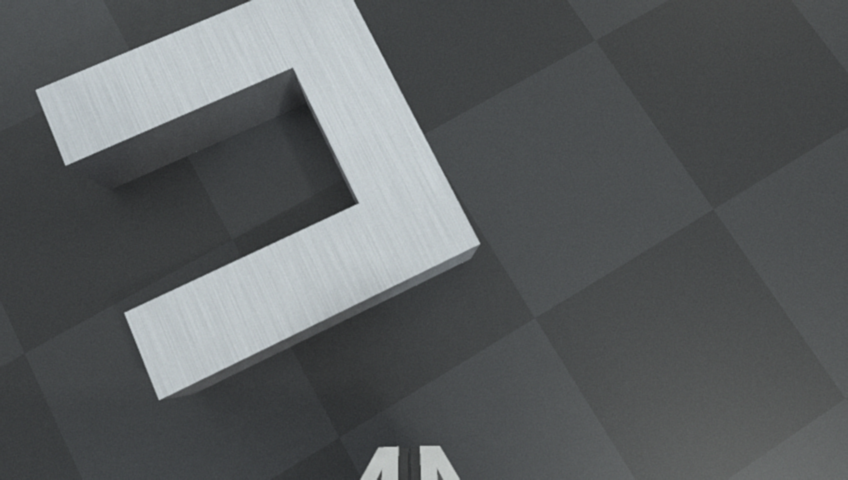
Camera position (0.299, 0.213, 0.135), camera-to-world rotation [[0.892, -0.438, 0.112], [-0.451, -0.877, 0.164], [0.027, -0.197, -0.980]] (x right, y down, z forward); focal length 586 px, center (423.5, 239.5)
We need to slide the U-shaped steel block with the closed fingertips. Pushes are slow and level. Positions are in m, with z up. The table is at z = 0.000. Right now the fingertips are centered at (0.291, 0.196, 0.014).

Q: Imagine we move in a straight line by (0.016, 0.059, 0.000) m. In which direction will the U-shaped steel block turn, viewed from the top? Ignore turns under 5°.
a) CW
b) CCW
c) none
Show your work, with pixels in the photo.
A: The push goes from (409, 456) to (355, 164).
In the photo, it goes mostly up.
The center of mass is at (285, 169). Projected to the push's height, it's at (280, 162).
The push's line passes right of the center of mass.
Pushing up, right of the center of mass, turns it counterclockwise.
Answer: b
